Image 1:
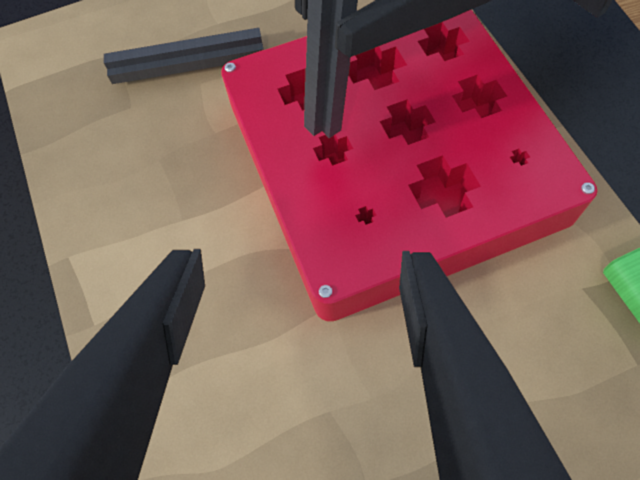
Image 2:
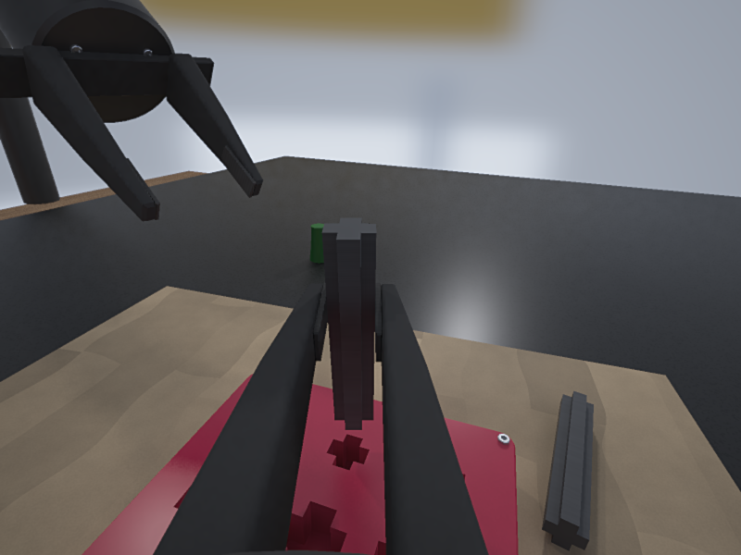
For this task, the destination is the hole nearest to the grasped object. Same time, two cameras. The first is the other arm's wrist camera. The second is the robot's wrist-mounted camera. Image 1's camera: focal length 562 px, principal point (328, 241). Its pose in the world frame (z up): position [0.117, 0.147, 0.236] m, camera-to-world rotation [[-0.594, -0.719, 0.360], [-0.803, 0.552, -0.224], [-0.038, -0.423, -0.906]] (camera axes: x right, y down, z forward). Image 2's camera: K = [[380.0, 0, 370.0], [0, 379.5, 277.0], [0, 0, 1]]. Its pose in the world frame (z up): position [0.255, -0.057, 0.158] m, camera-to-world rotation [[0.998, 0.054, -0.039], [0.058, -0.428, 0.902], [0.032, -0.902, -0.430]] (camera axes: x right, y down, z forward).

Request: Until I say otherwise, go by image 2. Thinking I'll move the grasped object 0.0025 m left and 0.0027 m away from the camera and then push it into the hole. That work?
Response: Not yet. That move goes the wrong way. Swing the grasped object's rear end 6° away from the camera, pivoting on its tip. Turn it 18° clockwise, as seen from its rear end. Shift the grasped object 0.0025 m left and 0.0027 m towards the camera. Then slide it straight in.
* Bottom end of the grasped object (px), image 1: (323, 122)
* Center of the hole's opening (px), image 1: (333, 148)
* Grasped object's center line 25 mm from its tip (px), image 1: (326, 81)
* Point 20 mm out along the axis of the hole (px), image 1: (331, 122)
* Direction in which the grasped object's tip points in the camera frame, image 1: [-0.06, 0.47, 0.88]
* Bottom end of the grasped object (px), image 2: (354, 413)
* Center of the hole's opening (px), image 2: (348, 451)
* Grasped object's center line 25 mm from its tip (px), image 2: (353, 371)
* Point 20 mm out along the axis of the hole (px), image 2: (348, 418)
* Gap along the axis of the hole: 0.0199 m
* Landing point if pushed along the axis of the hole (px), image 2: (353, 446)
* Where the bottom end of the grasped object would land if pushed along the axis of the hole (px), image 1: (325, 148)
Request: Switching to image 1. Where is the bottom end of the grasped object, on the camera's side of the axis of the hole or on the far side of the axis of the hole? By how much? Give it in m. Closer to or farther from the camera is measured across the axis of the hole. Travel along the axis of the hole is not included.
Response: 0.0003 m to the far side
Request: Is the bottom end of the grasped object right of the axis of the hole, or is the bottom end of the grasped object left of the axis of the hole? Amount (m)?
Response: 0.0037 m left
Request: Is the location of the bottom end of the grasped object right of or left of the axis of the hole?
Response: Left
